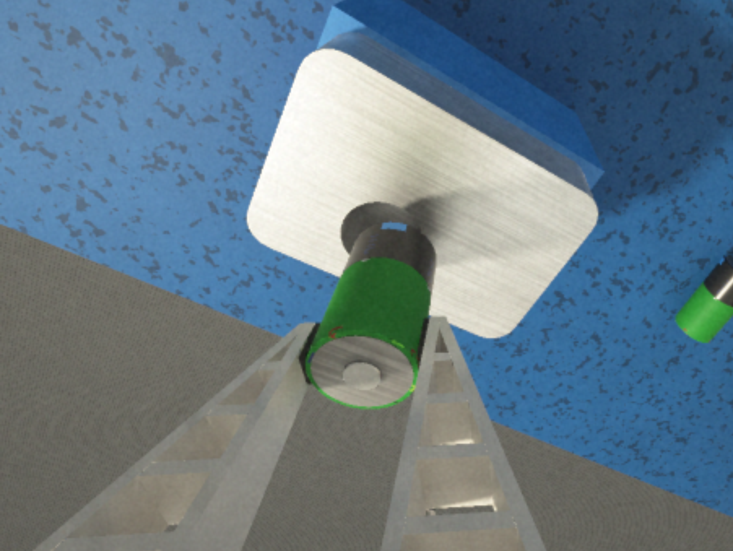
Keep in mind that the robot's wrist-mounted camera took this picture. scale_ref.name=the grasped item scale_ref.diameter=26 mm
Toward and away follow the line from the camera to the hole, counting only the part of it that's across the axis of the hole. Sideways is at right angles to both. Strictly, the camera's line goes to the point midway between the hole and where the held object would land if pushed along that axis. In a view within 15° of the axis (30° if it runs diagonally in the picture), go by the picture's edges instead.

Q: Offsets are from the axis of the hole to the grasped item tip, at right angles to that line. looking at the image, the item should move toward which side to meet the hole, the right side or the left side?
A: the left side
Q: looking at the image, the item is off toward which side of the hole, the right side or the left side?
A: the right side
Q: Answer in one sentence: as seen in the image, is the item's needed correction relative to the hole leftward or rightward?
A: Its needed correction is leftward.
